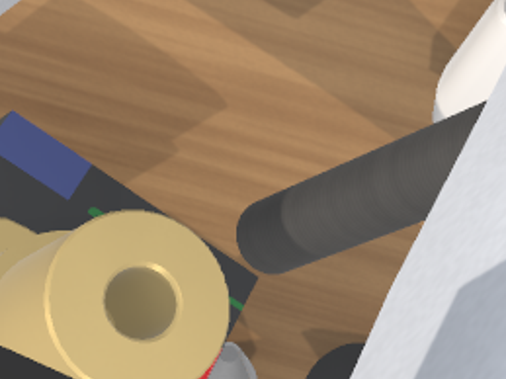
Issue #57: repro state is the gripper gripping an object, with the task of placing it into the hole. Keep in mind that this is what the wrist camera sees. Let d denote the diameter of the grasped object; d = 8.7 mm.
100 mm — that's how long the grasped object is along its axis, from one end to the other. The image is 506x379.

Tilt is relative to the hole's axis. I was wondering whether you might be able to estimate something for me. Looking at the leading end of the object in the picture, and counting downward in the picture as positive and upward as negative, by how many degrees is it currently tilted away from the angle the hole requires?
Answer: -2.3°

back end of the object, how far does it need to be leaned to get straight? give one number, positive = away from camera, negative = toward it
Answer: +3.8°

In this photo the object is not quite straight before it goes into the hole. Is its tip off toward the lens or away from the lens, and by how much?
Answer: Away from the lens, 3.8°

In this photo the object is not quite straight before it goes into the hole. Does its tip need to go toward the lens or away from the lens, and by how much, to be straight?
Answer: Toward the lens, 3.8°

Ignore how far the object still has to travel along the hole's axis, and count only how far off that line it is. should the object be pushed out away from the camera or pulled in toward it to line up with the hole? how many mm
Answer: pulled in toward the camera, 3.0 mm
